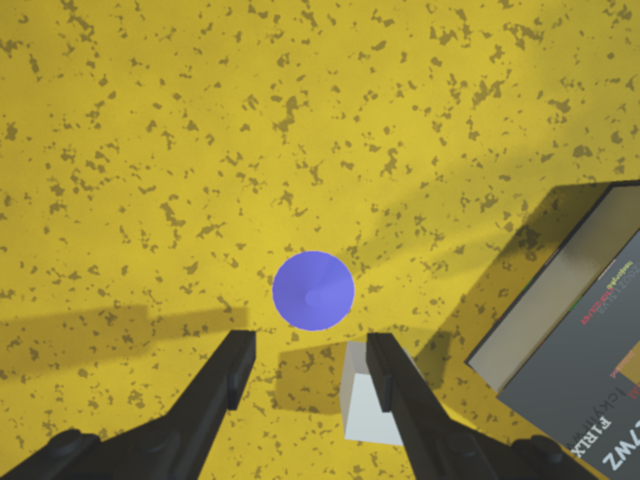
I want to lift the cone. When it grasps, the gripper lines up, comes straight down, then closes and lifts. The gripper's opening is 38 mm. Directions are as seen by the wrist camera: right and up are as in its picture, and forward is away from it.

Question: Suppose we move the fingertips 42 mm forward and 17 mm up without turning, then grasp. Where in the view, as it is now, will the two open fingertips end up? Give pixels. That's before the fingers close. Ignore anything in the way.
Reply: (273, 279) and (351, 281)

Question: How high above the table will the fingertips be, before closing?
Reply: 8 mm

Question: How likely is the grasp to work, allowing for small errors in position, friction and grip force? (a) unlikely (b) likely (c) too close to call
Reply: a

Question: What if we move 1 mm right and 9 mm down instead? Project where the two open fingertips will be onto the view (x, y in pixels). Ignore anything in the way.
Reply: (258, 369) and (367, 371)
